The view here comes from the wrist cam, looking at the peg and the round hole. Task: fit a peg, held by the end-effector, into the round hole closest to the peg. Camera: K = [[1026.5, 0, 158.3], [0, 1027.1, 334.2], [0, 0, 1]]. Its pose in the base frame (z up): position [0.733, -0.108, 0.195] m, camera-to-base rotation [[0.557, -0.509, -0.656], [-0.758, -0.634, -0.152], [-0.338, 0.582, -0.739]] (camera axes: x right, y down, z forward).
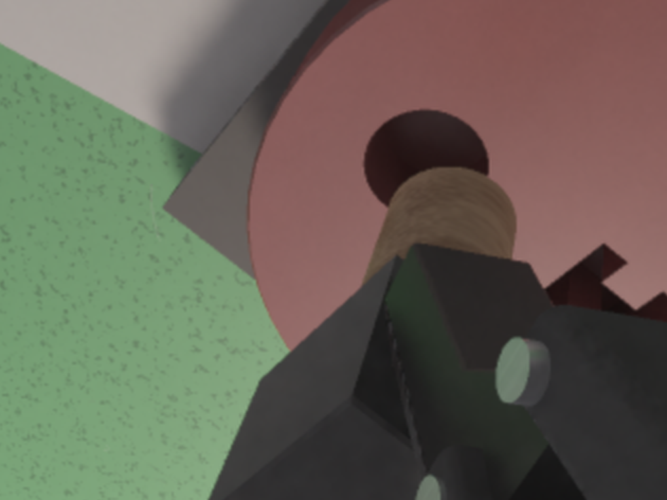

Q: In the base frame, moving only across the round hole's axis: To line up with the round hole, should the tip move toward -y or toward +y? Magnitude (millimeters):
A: 2 mm +y
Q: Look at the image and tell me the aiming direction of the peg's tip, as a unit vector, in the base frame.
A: [0.00, 0.00, -1.00]
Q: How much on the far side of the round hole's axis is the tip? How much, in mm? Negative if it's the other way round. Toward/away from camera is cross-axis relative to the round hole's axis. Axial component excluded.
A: -6
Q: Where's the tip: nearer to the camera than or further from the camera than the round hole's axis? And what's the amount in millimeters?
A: 6 mm nearer
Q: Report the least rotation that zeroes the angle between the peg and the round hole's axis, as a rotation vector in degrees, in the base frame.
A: [0, 0, 0]
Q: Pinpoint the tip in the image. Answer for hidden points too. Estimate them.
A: (450, 223)
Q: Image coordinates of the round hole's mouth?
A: (425, 166)
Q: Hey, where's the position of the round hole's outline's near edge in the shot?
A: (440, 111)
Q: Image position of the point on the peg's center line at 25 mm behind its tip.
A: (425, 320)
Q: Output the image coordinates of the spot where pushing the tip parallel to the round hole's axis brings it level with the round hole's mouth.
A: (470, 145)
